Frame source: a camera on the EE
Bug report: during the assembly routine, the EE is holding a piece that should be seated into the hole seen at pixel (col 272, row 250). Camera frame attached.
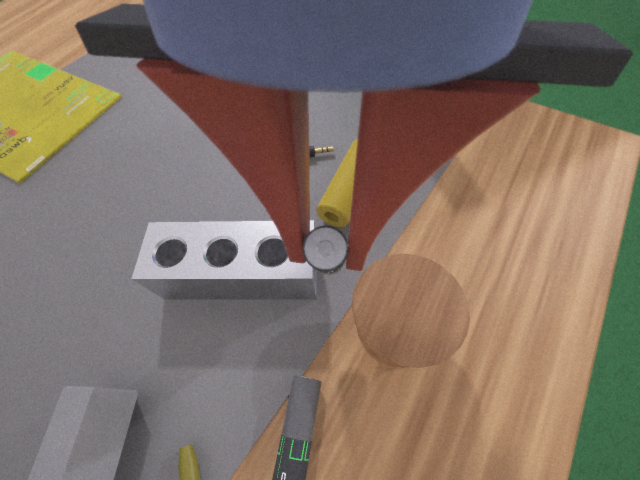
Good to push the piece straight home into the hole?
No. Tilt the piece's back end 5° right and 19° away from the camera, pivoting on its tip. Move the piece 25.4 mm left and 16.0 mm away from the camera. Then slide it straight in.

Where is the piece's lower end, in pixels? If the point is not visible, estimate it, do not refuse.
(329, 259)

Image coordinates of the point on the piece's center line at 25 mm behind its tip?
(327, 255)

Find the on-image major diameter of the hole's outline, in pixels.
31

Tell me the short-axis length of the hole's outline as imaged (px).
27

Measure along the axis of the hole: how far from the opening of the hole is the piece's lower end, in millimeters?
8.3 mm

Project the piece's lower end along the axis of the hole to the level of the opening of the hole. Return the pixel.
(329, 266)
